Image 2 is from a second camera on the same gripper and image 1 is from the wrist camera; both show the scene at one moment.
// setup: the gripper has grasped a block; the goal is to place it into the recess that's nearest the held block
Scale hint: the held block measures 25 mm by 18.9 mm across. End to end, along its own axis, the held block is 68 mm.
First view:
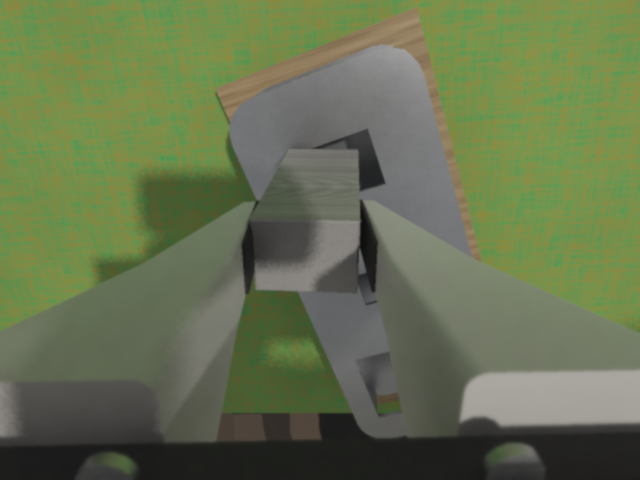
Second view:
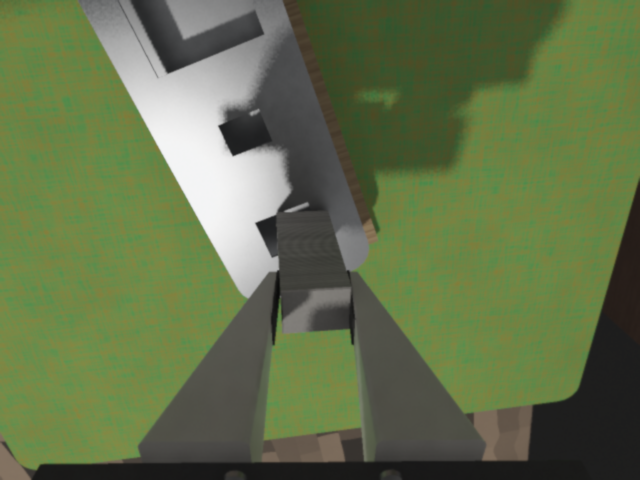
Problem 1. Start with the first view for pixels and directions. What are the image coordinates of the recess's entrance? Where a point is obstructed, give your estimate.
(340, 169)
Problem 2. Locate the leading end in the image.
(323, 174)
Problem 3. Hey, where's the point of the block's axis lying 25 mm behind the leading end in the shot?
(318, 196)
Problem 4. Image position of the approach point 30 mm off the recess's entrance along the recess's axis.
(338, 196)
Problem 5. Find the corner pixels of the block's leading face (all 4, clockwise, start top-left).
(290, 149), (356, 150), (355, 197), (292, 196)
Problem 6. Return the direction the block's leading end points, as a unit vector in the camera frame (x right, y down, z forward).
[0.07, -0.42, 0.90]
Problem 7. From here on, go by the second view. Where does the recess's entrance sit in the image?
(289, 230)
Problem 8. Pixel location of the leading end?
(302, 228)
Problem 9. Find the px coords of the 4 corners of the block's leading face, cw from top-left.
(277, 212), (326, 210), (326, 243), (278, 245)
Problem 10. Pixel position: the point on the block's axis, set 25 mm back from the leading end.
(306, 253)
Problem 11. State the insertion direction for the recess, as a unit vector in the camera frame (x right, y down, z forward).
[-0.11, -0.46, 0.88]
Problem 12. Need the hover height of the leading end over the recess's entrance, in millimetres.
1
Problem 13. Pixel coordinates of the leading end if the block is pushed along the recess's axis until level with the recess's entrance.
(302, 227)
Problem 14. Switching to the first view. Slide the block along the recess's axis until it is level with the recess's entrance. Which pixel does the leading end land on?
(323, 173)
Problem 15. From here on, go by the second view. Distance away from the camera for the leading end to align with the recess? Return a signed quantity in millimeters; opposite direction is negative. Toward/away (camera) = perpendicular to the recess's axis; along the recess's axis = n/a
1
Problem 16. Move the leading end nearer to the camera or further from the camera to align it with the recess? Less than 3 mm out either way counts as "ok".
ok
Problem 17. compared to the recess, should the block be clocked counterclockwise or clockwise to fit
counterclockwise
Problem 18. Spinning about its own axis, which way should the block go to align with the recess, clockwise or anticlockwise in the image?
It should go anticlockwise.
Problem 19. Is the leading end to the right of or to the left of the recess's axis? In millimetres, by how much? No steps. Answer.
7 mm right
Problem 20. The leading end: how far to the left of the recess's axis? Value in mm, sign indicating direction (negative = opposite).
-7
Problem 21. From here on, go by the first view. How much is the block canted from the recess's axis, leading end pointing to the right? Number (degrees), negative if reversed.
0
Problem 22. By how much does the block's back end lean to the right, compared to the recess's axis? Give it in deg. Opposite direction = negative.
0
